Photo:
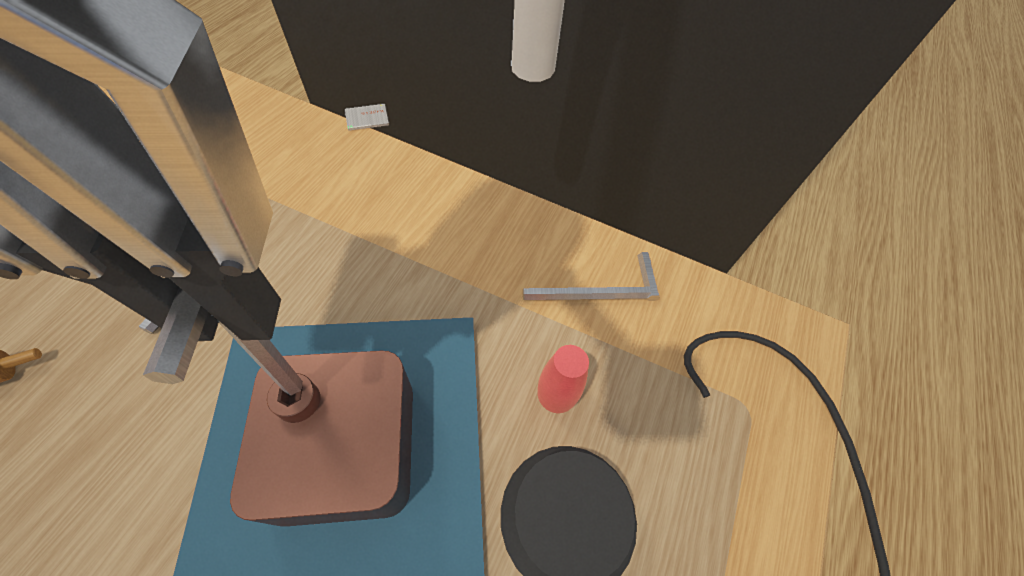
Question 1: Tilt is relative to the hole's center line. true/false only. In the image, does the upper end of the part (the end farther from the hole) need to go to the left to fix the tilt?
true
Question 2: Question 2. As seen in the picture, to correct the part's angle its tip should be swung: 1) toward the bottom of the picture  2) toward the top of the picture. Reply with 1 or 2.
2
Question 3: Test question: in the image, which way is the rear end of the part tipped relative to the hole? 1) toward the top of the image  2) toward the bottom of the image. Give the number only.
1
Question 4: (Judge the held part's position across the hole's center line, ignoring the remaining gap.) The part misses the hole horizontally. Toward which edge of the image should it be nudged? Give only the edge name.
left
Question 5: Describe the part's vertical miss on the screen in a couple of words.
Too far up
